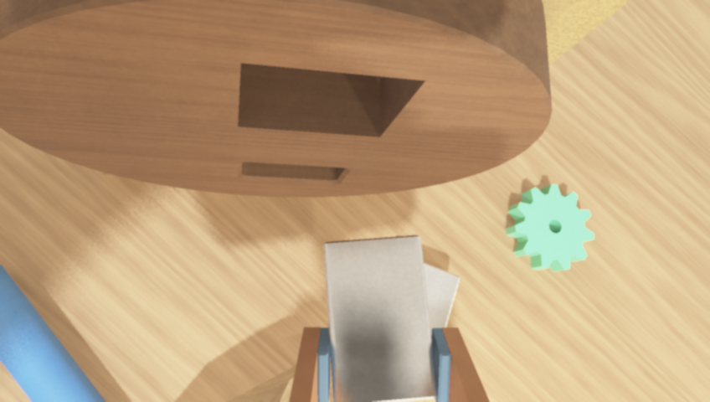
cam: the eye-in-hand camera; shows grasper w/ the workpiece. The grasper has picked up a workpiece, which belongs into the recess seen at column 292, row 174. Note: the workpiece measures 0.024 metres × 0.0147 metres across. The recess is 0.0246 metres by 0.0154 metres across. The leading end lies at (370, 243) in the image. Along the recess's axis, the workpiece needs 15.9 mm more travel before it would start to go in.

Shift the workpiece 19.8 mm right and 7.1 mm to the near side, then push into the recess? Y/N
No. That move goes the wrong way. Swing the workpiece's rear end 5° left and 2° to the far side, pivoting on its leading end. Roll it 12° clockwise, as seen from its rear end. Shift the workpiece 19.8 mm left and 7.1 mm to the near side. Then slide it straight in.
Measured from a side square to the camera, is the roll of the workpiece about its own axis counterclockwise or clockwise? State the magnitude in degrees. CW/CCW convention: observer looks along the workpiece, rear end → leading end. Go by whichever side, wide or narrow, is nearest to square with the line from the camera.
3° clockwise
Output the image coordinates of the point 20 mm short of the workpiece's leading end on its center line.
(378, 323)
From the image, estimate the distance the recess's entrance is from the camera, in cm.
14.2 cm
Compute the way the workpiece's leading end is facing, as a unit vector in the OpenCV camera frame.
[-0.08, -0.97, 0.24]
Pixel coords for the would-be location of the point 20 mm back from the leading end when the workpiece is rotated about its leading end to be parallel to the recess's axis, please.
(371, 323)
